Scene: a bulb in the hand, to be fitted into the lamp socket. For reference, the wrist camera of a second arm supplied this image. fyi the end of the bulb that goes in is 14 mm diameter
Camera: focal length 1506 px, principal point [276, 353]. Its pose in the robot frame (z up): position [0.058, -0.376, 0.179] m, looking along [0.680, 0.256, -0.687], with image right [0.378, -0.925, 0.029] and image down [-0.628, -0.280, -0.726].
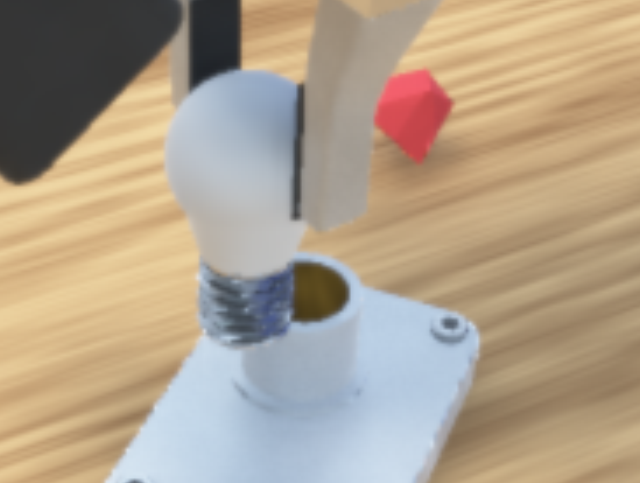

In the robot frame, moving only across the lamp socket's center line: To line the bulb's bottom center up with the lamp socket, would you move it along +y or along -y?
-y

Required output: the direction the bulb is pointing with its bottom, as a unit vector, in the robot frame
[-0.05, -0.01, -1.00]

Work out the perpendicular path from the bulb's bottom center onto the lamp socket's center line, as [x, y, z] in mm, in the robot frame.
[14.4, -3.8, 0.0]

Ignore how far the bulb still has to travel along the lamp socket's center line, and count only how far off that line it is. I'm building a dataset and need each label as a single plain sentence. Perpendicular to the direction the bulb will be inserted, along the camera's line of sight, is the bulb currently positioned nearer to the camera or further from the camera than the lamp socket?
It is positioned nearer to the camera.

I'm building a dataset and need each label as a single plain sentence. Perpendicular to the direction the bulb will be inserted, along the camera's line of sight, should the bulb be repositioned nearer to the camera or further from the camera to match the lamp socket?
It should be repositioned further from the camera.

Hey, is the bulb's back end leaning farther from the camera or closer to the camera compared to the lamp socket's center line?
Farther

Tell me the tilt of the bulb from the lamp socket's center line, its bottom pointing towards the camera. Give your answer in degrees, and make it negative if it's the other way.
+2.9

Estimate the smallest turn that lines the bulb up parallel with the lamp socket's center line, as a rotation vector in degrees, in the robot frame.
[1, -3, 0]
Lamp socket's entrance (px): [302, 290]
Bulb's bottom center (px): [244, 322]
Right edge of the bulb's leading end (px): [289, 324]
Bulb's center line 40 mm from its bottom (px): [252, 85]
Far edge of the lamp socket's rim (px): [303, 260]
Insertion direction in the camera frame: [-0.03, 0.73, 0.69]
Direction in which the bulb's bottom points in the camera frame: [-0.04, 0.76, 0.65]
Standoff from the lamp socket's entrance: 4.0 mm
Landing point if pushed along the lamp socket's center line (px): [244, 341]
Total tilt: 3.0°
